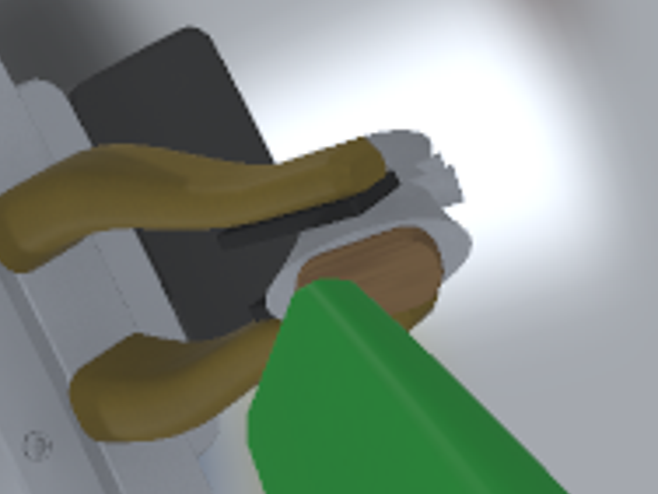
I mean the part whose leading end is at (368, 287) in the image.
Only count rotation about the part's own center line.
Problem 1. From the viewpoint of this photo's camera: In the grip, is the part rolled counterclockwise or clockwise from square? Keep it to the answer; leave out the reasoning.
Clockwise

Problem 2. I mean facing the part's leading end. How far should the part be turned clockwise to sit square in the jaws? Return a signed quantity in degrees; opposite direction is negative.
-4

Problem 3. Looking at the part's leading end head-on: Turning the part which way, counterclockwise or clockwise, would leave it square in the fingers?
Counterclockwise
